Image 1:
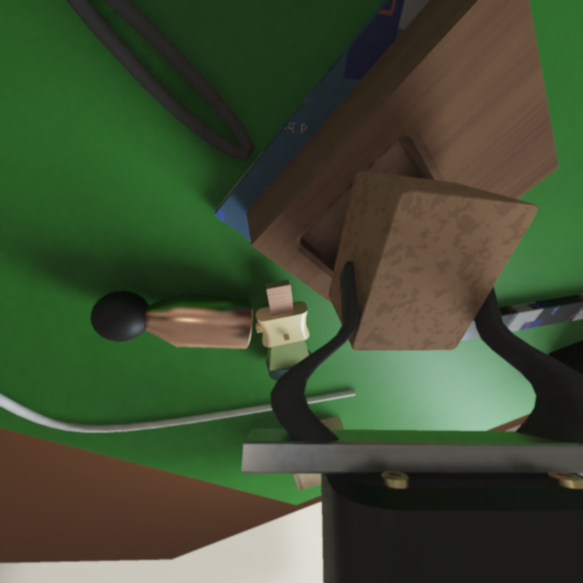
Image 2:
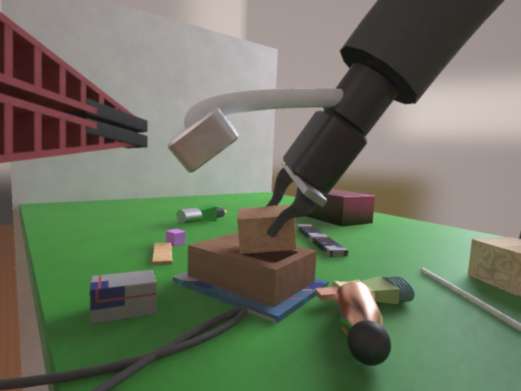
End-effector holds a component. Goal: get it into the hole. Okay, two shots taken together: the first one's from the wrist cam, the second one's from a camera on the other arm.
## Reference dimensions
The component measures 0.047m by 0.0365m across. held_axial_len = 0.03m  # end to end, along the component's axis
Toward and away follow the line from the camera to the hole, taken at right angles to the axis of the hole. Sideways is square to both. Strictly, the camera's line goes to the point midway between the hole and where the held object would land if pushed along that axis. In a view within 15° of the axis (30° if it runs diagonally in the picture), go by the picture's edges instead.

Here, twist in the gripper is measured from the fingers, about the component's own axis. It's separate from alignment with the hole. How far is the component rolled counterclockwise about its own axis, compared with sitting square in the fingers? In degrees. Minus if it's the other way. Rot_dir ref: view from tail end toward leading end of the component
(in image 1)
-5

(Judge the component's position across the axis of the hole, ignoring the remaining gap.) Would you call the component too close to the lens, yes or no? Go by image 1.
No

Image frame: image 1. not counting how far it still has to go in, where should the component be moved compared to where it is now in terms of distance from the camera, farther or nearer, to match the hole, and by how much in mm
nearer, 4.8 mm

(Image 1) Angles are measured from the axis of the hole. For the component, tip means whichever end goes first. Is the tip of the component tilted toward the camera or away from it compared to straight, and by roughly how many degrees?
Away from the camera, 8°

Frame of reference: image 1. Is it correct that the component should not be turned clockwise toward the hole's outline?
No

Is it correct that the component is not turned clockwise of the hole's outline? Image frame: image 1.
Yes
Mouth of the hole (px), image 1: (378, 227)
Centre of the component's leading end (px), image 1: (387, 245)
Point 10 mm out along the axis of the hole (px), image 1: (391, 240)
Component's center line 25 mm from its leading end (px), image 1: (425, 279)
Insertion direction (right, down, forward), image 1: [-0.20, -0.62, 0.76]
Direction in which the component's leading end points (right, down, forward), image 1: [-0.13, -0.52, 0.84]
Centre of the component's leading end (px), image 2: (267, 244)
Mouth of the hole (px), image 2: (262, 251)
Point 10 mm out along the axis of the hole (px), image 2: (262, 239)
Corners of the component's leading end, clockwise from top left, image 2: (241, 239), (291, 235), (296, 249), (240, 254)
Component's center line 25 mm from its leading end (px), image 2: (265, 216)
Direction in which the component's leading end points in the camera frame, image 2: [0.07, 0.98, 0.21]
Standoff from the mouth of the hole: 5.6 mm
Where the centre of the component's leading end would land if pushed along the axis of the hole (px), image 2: (267, 250)
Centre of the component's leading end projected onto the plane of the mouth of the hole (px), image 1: (380, 238)
